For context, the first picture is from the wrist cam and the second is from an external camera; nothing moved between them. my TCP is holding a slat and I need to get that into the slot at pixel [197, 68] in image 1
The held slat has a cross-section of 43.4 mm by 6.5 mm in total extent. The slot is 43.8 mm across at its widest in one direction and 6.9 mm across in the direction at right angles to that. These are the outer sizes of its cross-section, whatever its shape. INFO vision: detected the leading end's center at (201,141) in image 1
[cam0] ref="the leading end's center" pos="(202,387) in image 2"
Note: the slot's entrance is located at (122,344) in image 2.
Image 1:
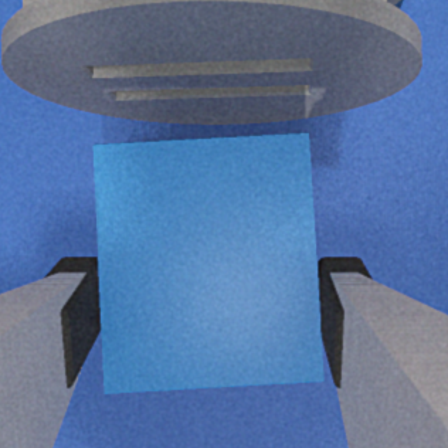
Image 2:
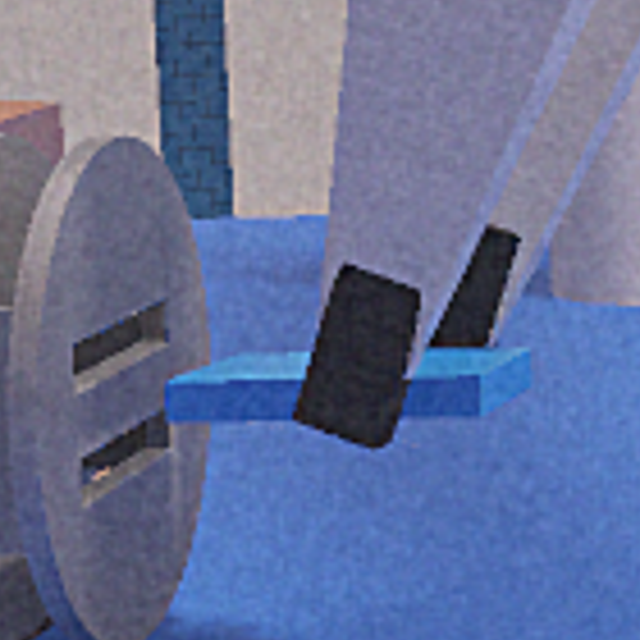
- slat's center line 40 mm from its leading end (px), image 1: (212,337)
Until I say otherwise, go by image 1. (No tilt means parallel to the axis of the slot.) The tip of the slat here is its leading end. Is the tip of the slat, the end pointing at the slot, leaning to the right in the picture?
No
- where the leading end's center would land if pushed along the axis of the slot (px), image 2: (124,385)
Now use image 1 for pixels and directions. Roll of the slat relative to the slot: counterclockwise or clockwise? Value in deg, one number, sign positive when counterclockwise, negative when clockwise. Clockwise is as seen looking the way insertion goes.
-5
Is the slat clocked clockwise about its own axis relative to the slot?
yes
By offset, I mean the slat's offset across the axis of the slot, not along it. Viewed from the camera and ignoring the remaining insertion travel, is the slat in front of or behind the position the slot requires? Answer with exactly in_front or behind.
behind
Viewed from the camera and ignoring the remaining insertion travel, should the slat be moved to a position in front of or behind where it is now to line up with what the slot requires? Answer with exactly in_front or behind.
in_front
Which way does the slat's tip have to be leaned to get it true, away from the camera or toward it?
Toward
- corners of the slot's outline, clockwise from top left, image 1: (82,67), (310,59), (309,70), (93,77)
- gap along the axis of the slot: 13.1 mm
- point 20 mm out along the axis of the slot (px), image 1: (198,170)
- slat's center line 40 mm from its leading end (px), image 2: (447,382)
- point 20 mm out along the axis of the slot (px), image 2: (242,347)
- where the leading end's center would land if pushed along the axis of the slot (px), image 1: (201,78)
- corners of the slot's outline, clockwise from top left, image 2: (73,347), (165,301), (167,341), (76,391)
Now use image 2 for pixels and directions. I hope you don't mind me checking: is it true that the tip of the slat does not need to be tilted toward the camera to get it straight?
Yes
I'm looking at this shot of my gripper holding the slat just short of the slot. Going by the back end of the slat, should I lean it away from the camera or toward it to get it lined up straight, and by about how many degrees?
Toward the camera, 2°
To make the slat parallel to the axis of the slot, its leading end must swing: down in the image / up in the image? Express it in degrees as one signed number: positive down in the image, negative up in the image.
-2
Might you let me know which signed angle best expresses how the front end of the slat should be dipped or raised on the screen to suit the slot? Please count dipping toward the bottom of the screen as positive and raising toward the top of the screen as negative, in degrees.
-2°
